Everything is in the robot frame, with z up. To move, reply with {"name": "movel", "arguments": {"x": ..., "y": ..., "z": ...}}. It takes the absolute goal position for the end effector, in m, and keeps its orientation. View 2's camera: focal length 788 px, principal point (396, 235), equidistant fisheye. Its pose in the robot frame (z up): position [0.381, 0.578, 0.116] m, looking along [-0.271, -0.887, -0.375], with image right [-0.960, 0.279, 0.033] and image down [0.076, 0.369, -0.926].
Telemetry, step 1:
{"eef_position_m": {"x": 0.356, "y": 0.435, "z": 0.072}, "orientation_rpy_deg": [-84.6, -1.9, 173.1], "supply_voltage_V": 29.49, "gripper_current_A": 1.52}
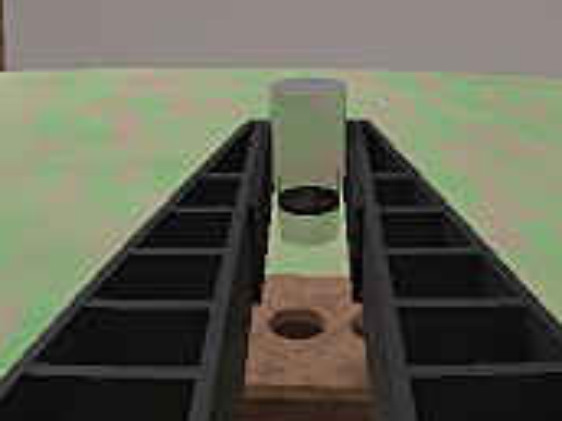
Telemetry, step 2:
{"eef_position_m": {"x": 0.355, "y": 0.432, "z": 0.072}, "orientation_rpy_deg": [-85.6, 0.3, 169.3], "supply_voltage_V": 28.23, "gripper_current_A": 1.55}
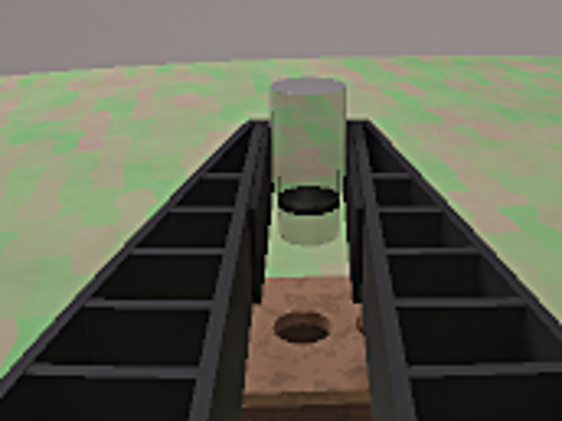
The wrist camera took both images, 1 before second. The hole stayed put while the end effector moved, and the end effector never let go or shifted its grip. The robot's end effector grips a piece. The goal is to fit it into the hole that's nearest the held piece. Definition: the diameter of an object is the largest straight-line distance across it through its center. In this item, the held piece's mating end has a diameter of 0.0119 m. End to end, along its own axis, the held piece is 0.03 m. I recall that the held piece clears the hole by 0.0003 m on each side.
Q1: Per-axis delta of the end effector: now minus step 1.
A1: {"x": -0.001, "y": -0.003, "z": 0.000}

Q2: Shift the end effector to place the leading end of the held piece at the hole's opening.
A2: {"name": "movel", "arguments": {"x": 0.356, "y": 0.429, "z": 0.050}}

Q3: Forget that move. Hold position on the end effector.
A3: {"name": "movel", "arguments": {"x": 0.355, "y": 0.432, "z": 0.072}}
